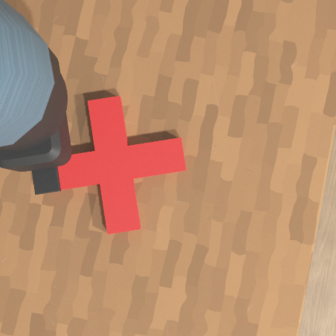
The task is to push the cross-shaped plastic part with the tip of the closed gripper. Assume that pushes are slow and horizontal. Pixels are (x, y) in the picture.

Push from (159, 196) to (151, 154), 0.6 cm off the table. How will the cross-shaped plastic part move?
It slides, and turns counterclockwise by about 25° (seen from above).
